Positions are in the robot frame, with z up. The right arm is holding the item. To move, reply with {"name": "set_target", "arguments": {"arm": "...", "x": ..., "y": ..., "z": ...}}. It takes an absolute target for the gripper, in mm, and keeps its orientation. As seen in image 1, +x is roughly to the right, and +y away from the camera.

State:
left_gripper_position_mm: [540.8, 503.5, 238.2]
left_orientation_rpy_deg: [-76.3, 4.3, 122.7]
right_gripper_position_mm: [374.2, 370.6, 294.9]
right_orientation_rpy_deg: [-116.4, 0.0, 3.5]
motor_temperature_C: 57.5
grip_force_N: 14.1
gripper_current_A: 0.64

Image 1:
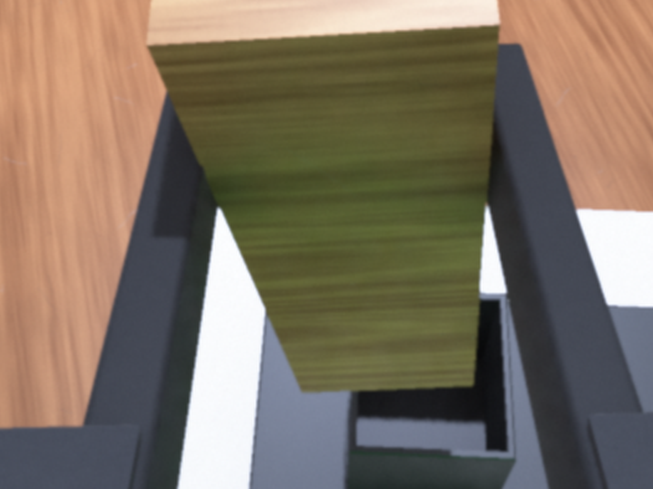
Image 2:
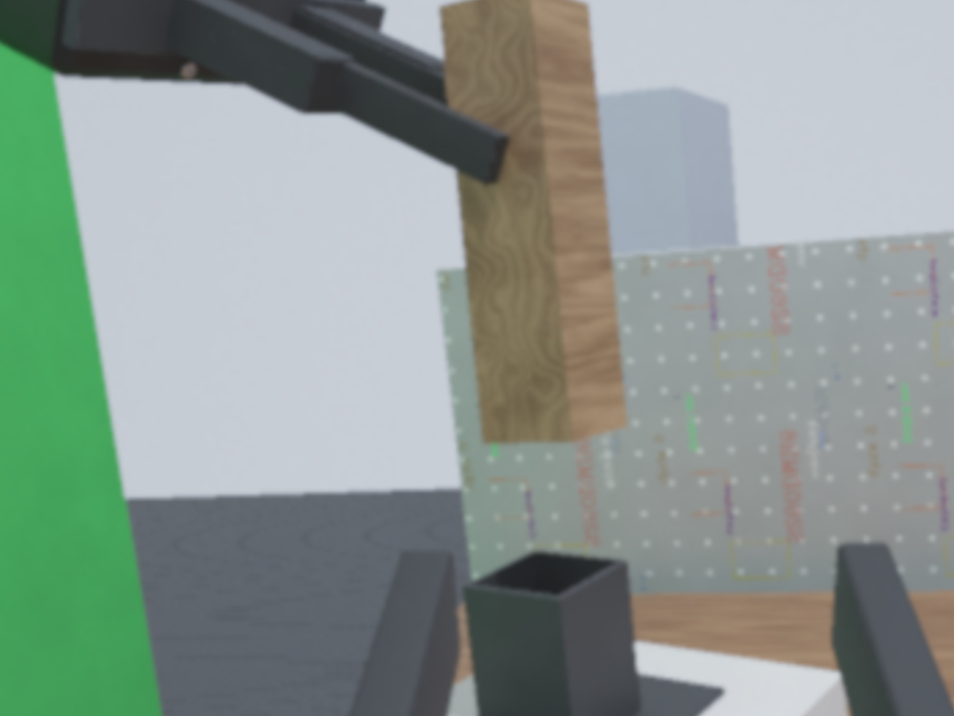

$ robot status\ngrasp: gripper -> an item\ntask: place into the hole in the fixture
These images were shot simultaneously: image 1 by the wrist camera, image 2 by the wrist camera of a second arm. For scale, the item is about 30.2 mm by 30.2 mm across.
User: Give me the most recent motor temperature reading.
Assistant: 57.5 C
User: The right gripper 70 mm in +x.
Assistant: {"name": "set_target", "arguments": {"arm": "right", "x": 444.2, "y": 370.6, "z": 294.9}}
